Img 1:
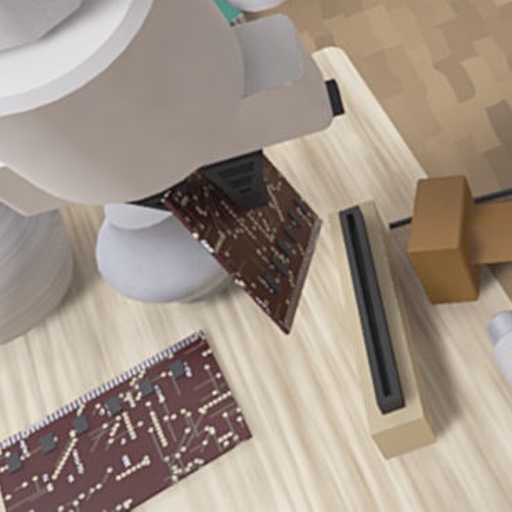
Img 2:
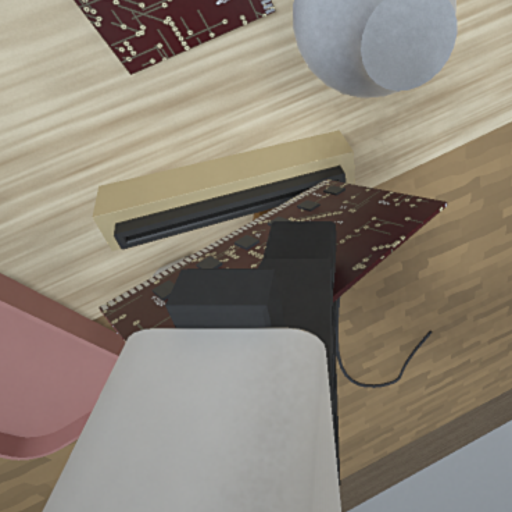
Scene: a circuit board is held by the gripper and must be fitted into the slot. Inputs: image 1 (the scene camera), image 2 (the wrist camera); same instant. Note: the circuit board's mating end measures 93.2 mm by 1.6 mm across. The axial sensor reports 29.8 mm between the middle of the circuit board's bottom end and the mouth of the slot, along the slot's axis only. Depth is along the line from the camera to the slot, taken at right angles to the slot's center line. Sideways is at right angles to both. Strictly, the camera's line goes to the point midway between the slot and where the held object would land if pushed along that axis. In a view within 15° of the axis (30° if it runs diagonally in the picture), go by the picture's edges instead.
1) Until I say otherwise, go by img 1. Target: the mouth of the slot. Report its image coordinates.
(367, 298)
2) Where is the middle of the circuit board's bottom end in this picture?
(306, 273)
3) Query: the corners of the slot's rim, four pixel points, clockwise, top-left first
(347, 217), (352, 215), (390, 390), (383, 392)
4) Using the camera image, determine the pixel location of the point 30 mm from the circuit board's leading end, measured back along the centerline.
(255, 215)
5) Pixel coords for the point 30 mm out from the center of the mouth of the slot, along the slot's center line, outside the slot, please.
(345, 254)
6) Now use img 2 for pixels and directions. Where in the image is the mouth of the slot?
(240, 209)
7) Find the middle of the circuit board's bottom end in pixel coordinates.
(235, 232)
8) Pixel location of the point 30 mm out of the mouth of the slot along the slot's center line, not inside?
(251, 258)
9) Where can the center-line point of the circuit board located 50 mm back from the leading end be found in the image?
(323, 268)
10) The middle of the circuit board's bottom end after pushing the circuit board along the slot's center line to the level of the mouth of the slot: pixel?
(226, 184)
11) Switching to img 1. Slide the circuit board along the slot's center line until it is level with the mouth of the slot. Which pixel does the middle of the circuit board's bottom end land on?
(330, 315)
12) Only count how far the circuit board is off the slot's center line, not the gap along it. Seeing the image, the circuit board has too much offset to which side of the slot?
The left
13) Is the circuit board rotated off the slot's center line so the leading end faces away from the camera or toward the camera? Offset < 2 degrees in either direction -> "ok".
Toward
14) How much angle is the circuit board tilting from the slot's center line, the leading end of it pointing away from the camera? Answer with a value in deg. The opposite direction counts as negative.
-32
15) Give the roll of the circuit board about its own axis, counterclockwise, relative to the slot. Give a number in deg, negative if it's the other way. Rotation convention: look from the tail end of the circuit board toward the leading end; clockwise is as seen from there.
-2
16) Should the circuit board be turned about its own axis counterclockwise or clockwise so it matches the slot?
Counterclockwise
